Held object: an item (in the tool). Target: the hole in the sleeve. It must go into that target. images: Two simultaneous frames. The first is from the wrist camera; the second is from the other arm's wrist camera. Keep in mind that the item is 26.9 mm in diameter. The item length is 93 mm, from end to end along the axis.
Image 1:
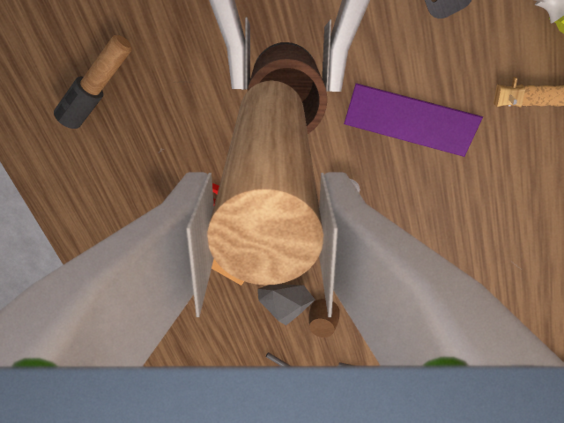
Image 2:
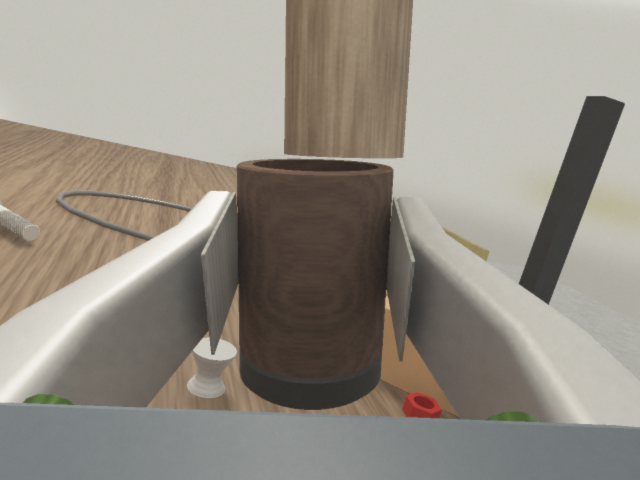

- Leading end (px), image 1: (271, 113)
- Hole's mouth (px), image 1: (286, 101)
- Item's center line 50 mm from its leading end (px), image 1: (269, 162)
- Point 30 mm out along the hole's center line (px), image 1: (288, 123)
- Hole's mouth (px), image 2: (315, 164)
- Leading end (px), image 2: (343, 155)
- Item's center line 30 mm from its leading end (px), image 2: (348, 13)
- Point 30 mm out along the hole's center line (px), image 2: (319, 16)
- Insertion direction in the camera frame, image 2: [-0.03, 0.97, 0.24]
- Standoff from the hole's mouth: 1.9 mm
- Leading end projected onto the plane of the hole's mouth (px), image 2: (343, 163)
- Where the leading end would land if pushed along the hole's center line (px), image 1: (271, 111)
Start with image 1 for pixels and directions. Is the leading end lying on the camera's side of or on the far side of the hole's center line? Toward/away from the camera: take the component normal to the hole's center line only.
Far side
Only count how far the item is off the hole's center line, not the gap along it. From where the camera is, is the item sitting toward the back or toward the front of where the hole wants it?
back
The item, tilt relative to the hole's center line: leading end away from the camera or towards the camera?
Towards
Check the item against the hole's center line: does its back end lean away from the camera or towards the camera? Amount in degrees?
Away, 1.9 degrees
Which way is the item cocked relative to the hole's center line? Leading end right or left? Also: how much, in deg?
Right, 0.1 degrees
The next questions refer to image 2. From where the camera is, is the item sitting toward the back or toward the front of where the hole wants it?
back
